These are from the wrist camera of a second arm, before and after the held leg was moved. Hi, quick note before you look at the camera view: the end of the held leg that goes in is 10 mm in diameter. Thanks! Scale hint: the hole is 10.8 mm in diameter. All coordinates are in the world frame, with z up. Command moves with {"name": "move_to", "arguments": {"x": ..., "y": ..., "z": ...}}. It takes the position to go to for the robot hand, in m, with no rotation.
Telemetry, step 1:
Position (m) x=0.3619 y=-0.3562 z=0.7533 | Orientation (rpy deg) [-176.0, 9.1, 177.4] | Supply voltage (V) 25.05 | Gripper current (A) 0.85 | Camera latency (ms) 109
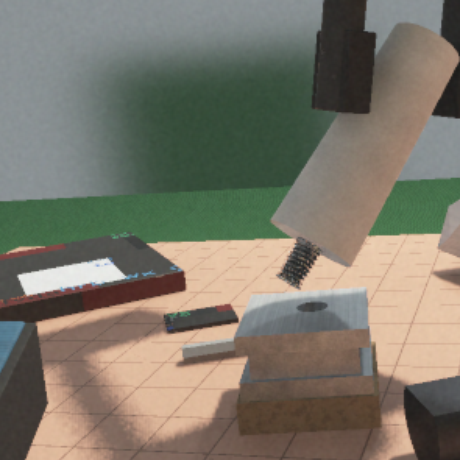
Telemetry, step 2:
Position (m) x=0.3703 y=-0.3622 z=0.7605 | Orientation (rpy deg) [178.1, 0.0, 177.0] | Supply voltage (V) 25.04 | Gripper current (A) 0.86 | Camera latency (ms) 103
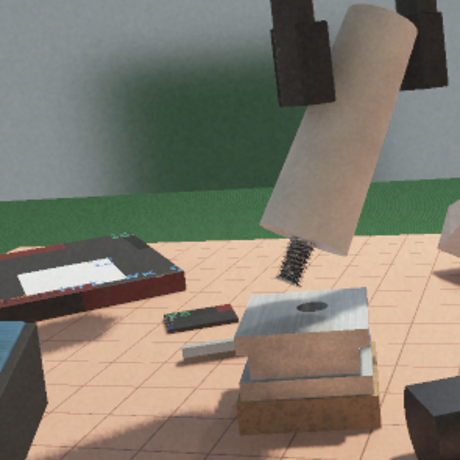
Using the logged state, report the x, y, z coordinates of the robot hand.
x=0.3703 y=-0.3622 z=0.7605

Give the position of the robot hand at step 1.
x=0.3619 y=-0.3562 z=0.7533

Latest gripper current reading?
0.86 A
